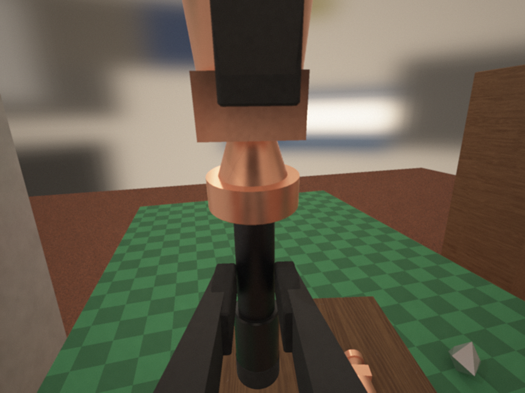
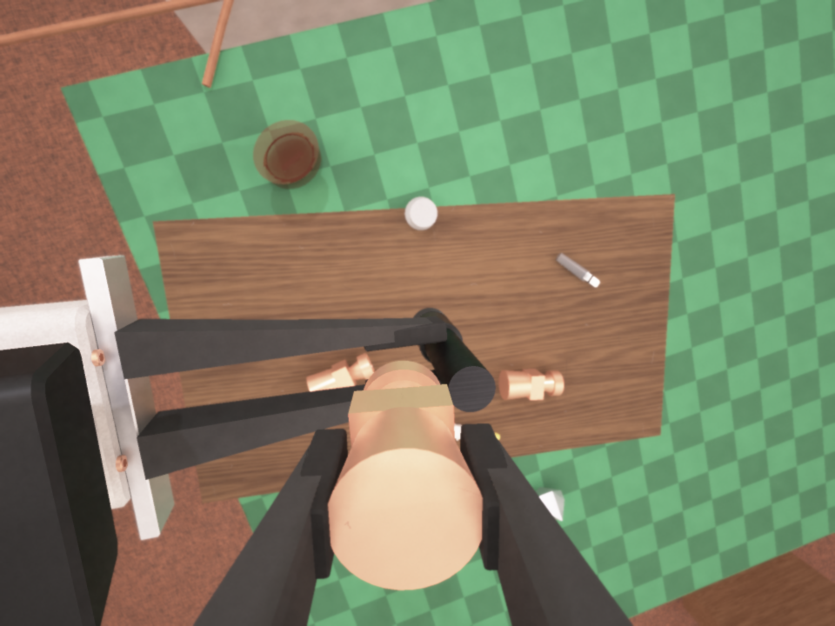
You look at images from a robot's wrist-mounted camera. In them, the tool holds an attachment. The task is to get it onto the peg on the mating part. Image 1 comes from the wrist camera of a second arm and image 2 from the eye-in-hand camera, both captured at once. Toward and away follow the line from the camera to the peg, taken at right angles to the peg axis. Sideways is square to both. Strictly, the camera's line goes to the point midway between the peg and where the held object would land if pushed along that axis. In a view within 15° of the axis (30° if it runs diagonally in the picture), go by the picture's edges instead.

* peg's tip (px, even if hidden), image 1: [253, 184]
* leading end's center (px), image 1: [253, 203]
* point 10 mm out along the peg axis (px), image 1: [252, 155]
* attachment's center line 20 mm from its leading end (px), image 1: [251, 126]
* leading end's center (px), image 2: [402, 398]
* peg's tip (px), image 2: [472, 389]
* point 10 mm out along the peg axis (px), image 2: [481, 402]
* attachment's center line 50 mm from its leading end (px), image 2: [405, 509]
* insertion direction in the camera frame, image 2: [-0.12, -0.19, 0.97]
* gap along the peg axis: 1.1 mm
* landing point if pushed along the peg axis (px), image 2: [402, 397]
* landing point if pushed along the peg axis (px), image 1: [253, 207]
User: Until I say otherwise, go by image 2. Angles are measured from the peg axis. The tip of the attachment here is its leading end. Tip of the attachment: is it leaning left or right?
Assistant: Right.
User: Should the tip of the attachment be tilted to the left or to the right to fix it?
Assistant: The tip should be tilted to the left.
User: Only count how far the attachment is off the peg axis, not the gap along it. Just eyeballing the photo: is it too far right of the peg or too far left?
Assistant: It's too far left.
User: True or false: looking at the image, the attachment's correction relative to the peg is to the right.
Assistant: True
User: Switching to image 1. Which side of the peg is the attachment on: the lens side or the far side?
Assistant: the lens side
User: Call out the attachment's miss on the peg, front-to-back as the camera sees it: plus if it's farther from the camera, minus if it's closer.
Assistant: -20.8 mm
